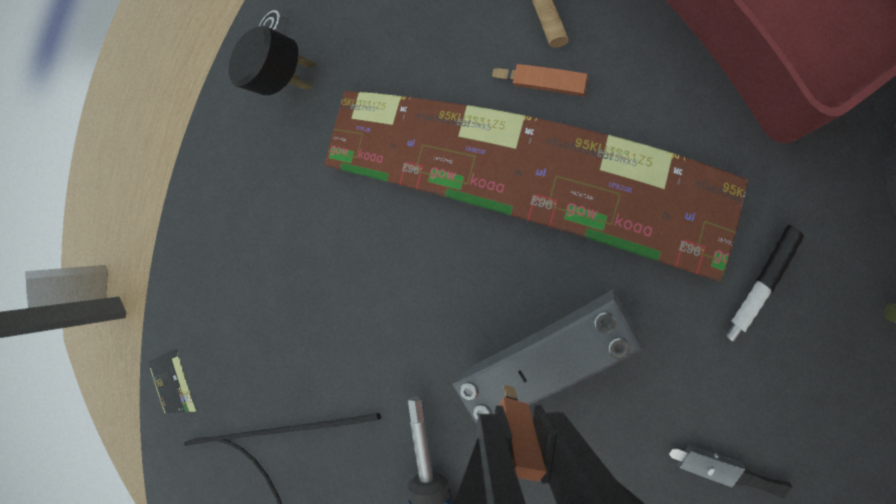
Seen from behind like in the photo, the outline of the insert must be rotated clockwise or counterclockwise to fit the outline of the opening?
clockwise
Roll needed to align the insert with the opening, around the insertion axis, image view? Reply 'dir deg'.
cw 34
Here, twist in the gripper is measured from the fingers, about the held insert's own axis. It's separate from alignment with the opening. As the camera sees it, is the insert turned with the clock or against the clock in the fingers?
with
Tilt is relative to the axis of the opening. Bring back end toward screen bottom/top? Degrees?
Toward screen top, 13°
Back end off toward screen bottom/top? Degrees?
Toward screen bottom, 13°
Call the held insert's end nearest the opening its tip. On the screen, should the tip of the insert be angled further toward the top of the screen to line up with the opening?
No
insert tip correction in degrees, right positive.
23
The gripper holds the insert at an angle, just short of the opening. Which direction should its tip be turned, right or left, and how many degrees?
Right, 23 degrees
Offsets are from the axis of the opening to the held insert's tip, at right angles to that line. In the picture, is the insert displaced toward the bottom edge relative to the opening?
Yes
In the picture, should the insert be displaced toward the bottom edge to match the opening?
No
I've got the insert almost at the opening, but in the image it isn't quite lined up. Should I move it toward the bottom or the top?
top
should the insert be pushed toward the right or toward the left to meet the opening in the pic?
toward the right
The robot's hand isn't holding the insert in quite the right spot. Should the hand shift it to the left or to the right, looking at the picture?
It should shift it to the right.
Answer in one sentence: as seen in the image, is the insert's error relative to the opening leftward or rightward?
Its error is leftward.
